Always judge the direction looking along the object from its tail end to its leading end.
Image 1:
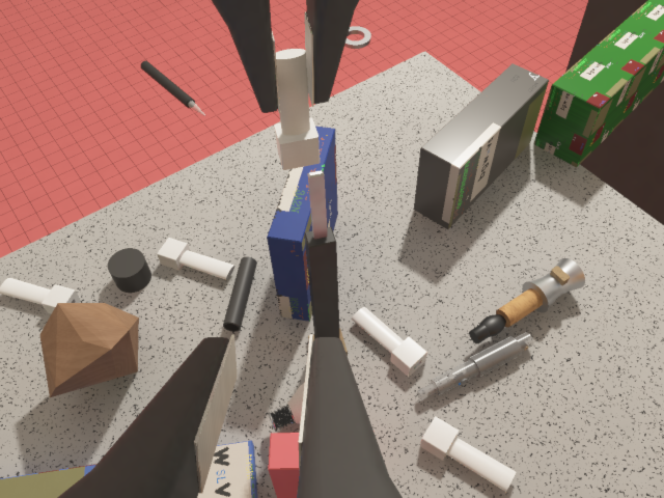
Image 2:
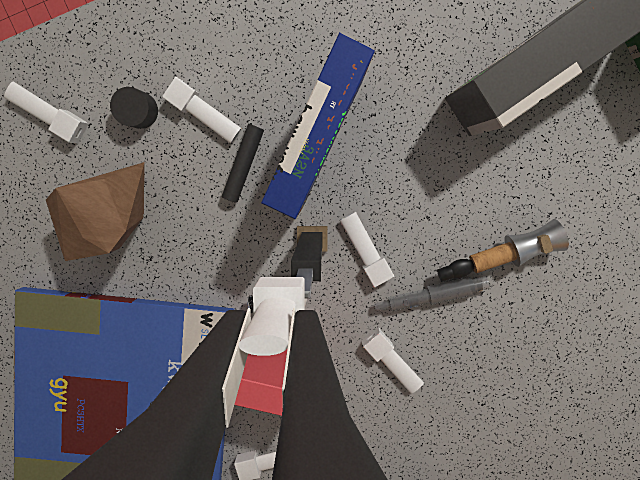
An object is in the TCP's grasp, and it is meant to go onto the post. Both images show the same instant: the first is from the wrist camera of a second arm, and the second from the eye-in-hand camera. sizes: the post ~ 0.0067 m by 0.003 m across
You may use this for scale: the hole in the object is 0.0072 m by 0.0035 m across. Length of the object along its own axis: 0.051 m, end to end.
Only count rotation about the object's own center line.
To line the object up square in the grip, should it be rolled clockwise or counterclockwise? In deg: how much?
0°
